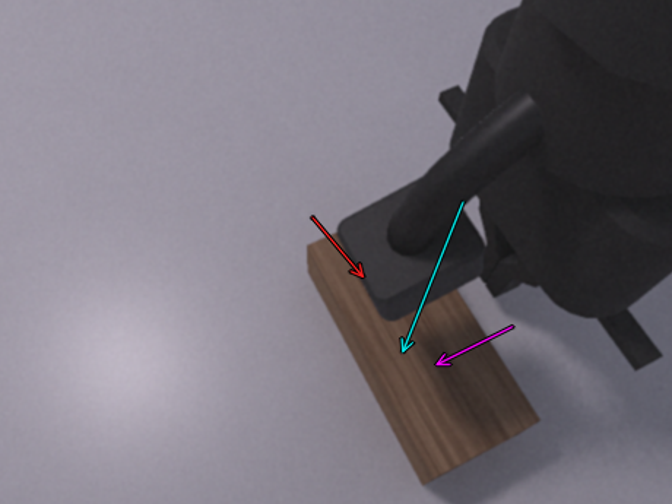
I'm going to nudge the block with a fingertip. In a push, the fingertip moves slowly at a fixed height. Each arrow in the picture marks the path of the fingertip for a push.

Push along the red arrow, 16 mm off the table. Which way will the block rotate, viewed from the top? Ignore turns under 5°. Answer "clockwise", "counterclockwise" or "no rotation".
no rotation
